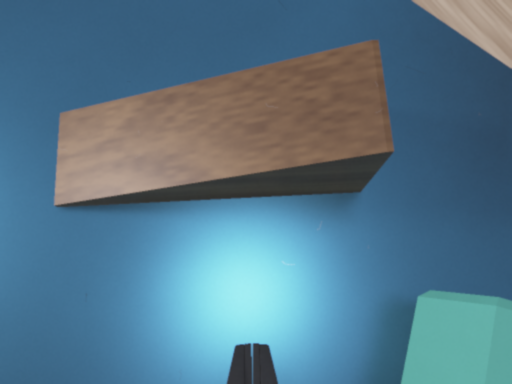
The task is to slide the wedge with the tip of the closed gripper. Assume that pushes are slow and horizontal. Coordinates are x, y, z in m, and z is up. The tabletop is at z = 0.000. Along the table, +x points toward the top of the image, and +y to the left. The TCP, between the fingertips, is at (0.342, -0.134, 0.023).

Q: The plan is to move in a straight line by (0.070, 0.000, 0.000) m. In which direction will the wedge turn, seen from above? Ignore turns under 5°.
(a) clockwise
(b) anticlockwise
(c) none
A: c

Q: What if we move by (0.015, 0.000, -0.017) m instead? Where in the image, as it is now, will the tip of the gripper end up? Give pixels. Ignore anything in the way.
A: (252, 302)
